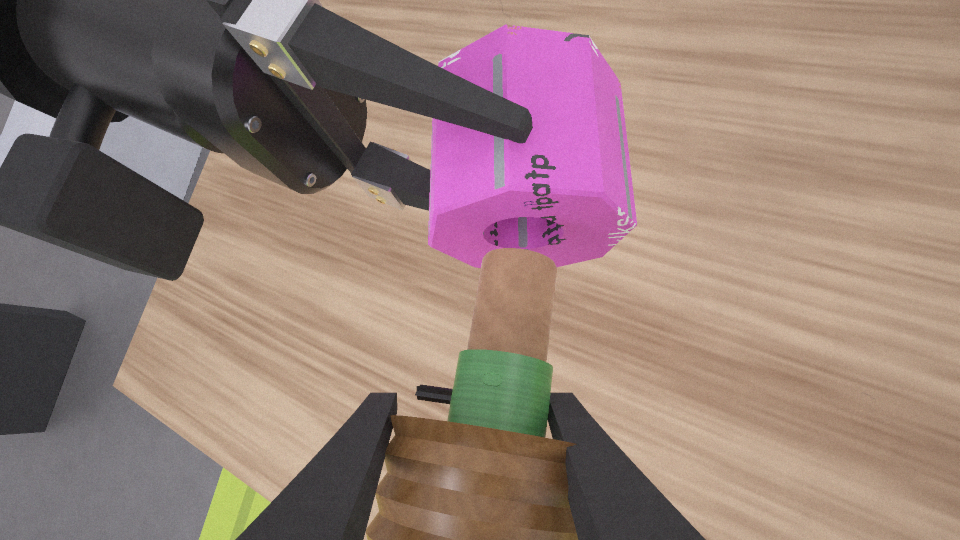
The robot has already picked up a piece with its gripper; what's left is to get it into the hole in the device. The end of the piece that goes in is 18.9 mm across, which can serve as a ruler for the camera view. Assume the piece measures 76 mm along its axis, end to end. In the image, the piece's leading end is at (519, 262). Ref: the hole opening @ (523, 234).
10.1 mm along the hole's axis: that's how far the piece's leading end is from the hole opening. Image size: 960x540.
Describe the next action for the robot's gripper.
Swing the piece's back end 9° right, pivoting on its leading end. Shift the piece 1.1 mm right and 5.5 mm farther from the camera. Then guide it straight in.
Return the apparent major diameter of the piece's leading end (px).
71 px
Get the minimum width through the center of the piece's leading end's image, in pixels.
26 px
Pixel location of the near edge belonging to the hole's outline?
(522, 217)
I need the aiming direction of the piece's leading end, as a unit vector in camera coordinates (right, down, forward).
[0.16, -0.93, 0.34]
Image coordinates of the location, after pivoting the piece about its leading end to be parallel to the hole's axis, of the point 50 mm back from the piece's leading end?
(526, 477)
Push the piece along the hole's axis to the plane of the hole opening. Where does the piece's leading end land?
(518, 225)
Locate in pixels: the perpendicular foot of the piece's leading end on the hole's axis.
(524, 269)
